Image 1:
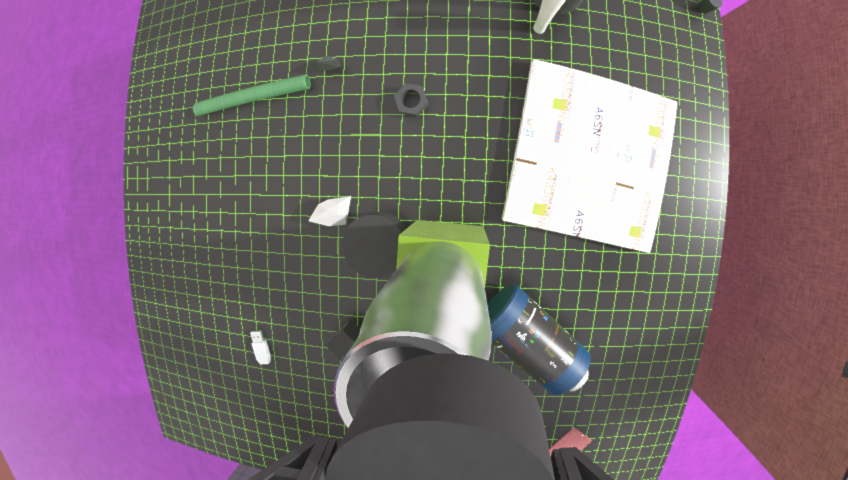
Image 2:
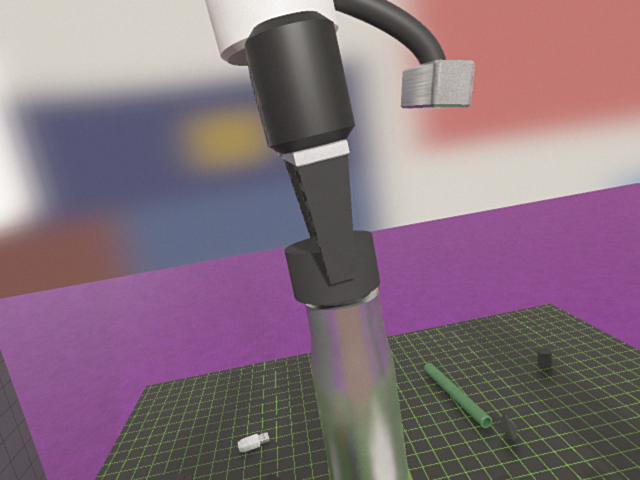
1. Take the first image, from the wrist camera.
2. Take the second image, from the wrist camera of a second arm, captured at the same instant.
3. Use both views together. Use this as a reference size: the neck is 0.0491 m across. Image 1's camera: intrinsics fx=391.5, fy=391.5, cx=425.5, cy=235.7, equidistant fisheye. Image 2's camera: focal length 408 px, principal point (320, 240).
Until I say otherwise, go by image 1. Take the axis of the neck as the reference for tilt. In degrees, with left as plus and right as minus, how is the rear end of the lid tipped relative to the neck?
+2°
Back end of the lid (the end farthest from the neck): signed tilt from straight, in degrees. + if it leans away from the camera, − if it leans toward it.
2°
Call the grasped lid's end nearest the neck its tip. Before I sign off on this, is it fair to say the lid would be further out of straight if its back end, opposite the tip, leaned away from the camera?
Yes
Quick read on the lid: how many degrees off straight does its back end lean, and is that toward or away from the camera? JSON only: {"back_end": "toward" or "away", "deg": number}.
{"back_end": "away", "deg": 2}
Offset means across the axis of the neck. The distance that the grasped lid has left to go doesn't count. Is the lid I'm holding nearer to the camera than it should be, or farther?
It's farther than it should be.
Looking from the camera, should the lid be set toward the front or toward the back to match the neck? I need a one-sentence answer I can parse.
It should be set toward the front.
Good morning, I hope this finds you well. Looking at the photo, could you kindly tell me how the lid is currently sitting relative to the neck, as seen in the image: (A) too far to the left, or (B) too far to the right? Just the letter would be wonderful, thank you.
B
